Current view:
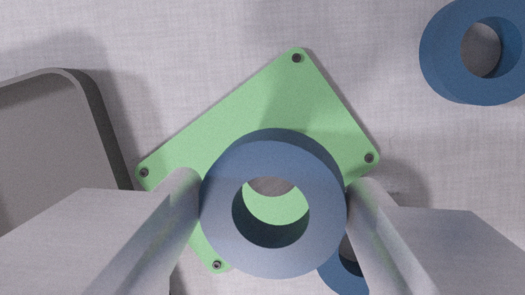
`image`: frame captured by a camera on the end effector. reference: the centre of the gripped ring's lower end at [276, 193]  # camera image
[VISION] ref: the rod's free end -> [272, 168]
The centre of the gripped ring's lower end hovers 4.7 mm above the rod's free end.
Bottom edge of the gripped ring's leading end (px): [277, 252]
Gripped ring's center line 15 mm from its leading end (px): [271, 208]
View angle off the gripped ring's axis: 23°
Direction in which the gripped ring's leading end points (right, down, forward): [0.16, -0.27, 0.95]
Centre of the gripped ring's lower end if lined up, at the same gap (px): [271, 171]
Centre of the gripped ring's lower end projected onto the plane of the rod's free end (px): [276, 190]
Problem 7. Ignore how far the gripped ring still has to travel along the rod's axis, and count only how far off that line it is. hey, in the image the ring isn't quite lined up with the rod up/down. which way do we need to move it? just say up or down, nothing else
up
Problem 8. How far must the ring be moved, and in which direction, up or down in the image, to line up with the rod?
9 mm up
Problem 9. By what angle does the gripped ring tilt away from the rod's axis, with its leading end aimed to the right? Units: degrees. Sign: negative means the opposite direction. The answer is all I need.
7
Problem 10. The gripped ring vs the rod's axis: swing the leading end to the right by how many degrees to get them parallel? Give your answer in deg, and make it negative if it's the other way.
-7
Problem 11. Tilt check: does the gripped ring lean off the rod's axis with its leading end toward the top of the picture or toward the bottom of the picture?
Up
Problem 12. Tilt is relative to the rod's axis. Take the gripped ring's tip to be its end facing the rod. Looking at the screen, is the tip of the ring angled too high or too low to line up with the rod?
Too high
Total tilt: 10°
